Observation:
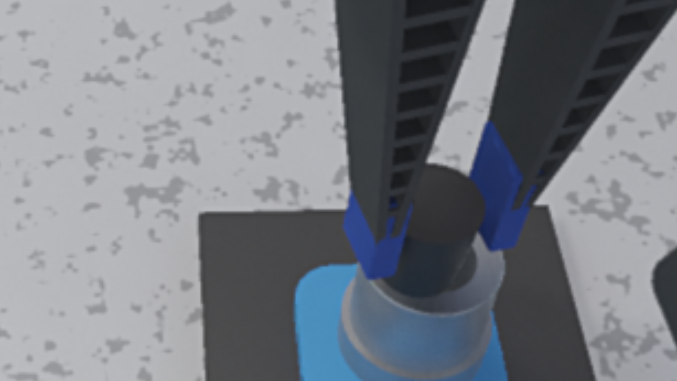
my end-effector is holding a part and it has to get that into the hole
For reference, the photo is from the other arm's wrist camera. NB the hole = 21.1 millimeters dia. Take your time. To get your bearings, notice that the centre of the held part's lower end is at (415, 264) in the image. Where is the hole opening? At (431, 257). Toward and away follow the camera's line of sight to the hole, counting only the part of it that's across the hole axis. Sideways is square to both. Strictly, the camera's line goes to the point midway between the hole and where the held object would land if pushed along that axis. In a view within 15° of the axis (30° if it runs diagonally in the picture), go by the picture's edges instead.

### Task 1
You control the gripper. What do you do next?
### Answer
Shift the part 3 mm to the right and 6 mm further from the camera. Then push it straight in.
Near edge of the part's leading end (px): (407, 296)
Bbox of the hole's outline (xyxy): [386, 222, 477, 293]
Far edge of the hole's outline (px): (440, 224)
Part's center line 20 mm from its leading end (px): (430, 213)
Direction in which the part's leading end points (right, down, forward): [0.04, 0.59, 0.80]
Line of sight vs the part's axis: 36°
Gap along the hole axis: 4 mm
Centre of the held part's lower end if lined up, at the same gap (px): (434, 246)
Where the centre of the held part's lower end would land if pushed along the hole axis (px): (413, 274)
